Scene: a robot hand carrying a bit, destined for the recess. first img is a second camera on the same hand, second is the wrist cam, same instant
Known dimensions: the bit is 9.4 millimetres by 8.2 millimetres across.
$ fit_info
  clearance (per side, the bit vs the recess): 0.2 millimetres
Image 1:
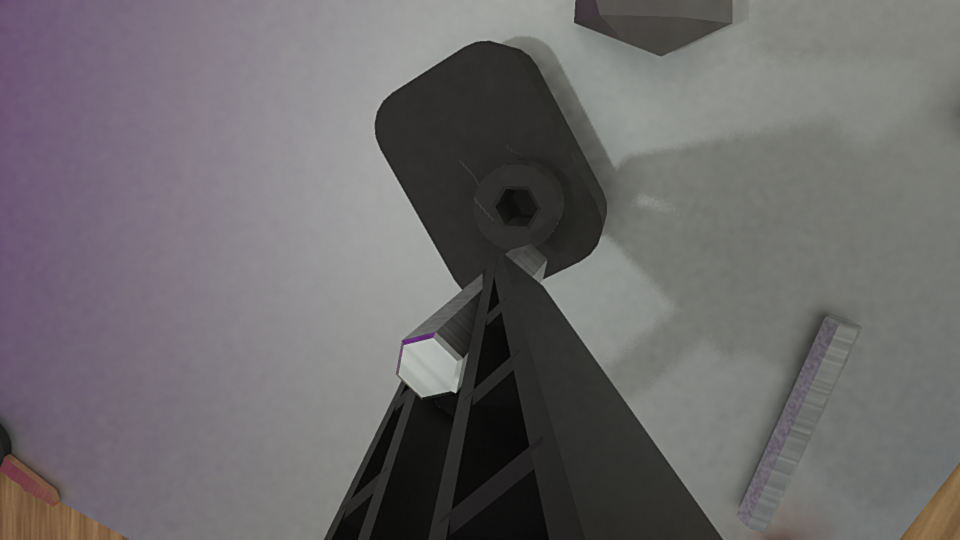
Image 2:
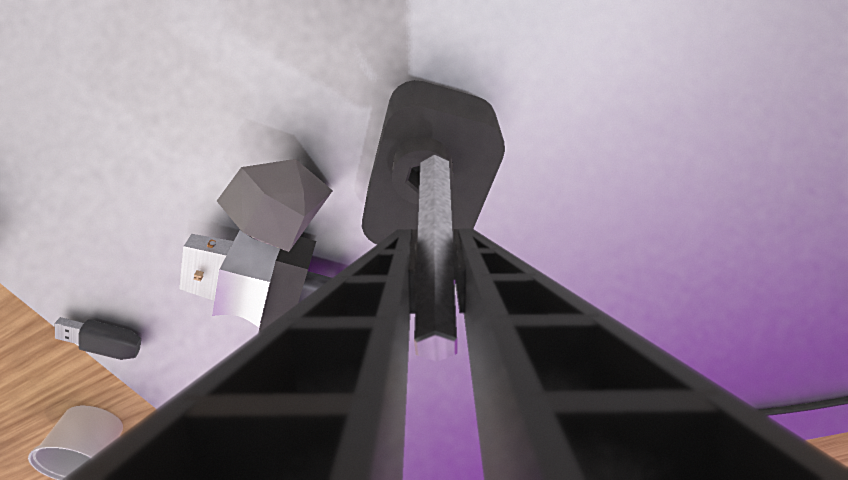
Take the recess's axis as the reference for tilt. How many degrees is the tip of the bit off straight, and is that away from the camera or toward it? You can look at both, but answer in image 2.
4°, toward the camera

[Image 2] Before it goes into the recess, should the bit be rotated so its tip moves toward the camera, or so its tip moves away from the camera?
It should be rotated so its tip moves away from the camera.

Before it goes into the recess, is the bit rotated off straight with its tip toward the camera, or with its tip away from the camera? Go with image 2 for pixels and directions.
It's rotated with its tip toward the camera.

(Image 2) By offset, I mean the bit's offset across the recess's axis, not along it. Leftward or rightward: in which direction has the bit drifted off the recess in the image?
Rightward

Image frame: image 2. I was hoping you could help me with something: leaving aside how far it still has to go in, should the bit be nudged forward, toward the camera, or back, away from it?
back

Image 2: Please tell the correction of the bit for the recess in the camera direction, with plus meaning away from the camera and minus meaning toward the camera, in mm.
+10.2 mm

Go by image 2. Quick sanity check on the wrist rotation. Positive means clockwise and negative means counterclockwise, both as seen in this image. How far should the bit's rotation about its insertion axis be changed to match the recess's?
19°

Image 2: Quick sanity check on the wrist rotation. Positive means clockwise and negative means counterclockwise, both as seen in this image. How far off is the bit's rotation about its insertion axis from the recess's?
-19°
